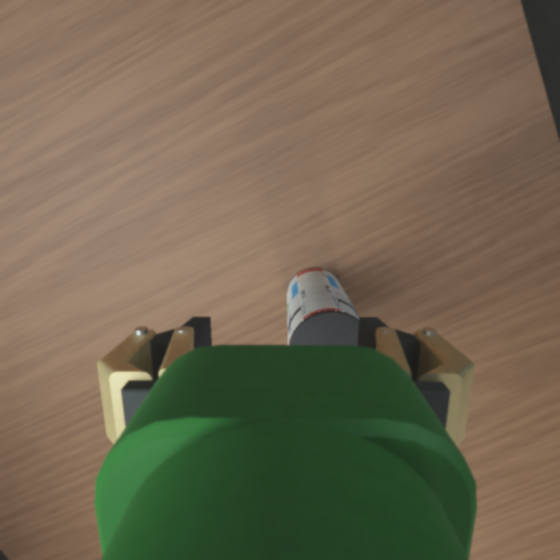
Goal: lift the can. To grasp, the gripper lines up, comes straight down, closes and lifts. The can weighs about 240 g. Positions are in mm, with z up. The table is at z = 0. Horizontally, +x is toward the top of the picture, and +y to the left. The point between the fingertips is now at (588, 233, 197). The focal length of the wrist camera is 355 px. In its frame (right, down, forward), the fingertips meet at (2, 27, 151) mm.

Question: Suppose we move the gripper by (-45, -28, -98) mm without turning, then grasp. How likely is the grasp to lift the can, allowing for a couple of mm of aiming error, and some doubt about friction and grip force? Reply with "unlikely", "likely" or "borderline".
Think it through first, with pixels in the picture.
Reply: Open fingertips: (280, 345) and (366, 345)
Their height above the table: 99 mm
Way in: clear.
The fingers overlap it by 35 mm from their tips.
Width at the pads: 54 mm
Once gripped, the pads press on it about 5° from head-on.
Weight: about 240 g
Center of mass: (320, 316), 11 mm horizontally from the middle of where it's gripped
The pads can hold that.
Answer: likely
